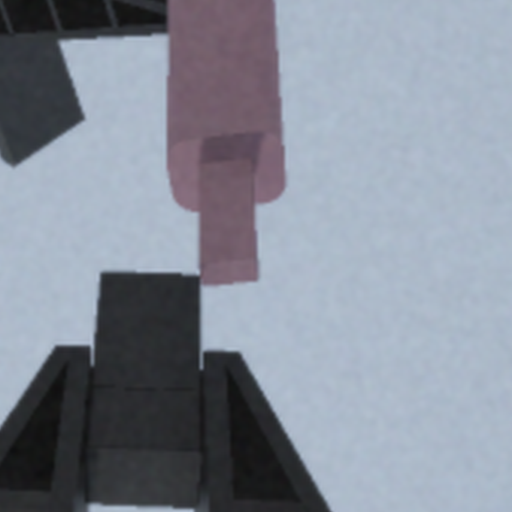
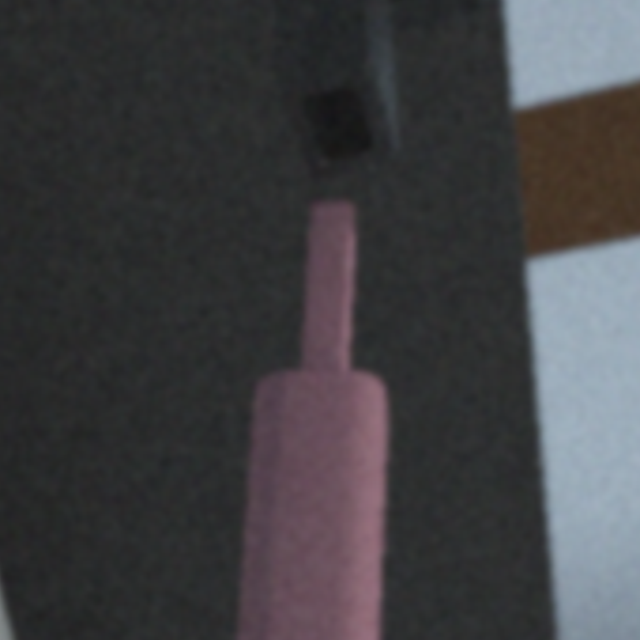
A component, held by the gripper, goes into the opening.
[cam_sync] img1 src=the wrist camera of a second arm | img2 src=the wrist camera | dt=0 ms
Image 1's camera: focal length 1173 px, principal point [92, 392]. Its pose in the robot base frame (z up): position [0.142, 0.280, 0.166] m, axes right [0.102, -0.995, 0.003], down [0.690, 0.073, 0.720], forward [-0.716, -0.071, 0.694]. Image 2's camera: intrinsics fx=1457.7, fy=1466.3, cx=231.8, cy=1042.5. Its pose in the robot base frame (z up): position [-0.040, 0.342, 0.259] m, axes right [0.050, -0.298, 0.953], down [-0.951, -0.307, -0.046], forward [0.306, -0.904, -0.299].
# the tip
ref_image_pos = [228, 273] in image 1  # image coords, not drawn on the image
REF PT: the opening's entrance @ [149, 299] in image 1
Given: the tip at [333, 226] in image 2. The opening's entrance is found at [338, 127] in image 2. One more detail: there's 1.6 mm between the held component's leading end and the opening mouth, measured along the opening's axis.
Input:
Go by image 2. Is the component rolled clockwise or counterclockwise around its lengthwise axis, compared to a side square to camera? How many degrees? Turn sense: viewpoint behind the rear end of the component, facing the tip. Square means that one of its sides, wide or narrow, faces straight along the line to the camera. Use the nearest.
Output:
counterclockwise, 4.8°
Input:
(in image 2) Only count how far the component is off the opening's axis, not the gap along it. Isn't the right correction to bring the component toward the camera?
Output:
Yes
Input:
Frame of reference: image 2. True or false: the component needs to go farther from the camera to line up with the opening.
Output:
False
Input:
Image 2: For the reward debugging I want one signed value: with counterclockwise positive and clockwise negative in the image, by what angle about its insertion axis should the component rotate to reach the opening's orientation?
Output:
11.1°
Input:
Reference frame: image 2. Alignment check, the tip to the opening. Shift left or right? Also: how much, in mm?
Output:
right, 0.7 mm
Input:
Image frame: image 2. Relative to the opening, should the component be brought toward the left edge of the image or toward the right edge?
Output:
It should be brought toward the right edge.
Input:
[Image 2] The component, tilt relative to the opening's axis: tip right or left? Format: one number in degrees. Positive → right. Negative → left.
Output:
5.3
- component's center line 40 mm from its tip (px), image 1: [223, 48]
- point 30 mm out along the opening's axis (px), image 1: [155, 140]
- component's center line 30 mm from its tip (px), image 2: [312, 597]
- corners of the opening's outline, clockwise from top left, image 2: [300, 101], [354, 86], [373, 153], [322, 166]
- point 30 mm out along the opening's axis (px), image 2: [355, 516]
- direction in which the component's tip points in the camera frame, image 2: [0.06, -0.99, 0.14]
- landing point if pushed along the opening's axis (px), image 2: [332, 208]
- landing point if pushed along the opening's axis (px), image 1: [229, 283]
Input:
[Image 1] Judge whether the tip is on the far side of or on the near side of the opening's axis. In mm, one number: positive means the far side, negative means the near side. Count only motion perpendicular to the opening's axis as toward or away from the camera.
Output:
-1.9
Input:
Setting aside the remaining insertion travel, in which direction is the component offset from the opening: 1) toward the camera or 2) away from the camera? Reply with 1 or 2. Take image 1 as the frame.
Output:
1
